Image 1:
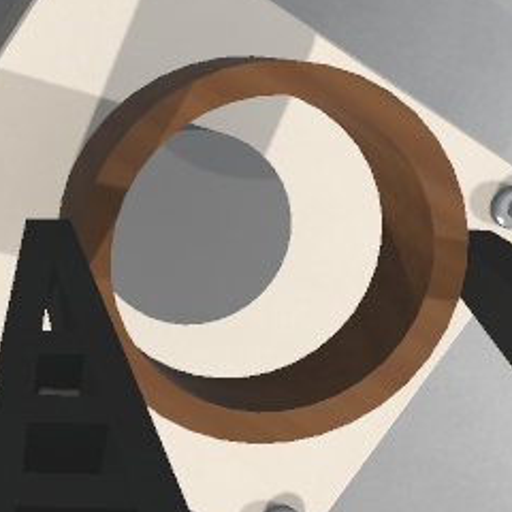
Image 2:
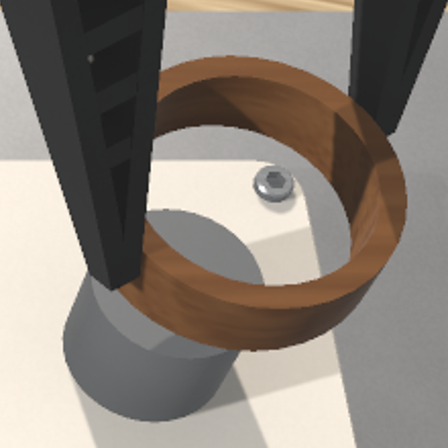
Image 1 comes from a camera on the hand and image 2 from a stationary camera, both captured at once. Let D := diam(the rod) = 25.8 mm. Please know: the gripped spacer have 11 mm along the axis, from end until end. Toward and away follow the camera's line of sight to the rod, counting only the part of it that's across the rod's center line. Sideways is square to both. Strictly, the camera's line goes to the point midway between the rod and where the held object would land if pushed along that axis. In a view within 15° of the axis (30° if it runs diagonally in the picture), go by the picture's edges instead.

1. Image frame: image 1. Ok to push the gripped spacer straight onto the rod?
Yes. It's lined up and straight, so push it straight on.
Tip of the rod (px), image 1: [192, 228]
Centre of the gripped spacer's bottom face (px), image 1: [234, 235]
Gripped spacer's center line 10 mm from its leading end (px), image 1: [267, 254]
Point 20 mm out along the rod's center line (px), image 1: [247, 261]
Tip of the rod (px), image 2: [177, 282]
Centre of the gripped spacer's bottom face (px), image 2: [229, 224]
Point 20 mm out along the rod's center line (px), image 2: [216, 206]
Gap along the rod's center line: 18.1 mm
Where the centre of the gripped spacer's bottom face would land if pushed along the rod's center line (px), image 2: [194, 292]
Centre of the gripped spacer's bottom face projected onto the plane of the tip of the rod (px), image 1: [186, 208]
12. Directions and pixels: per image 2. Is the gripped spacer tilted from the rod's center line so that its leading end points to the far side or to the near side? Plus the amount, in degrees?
0.0 degrees
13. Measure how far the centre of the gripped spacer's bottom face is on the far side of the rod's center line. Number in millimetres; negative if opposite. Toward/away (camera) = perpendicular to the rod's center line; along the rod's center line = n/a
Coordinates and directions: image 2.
-0.3
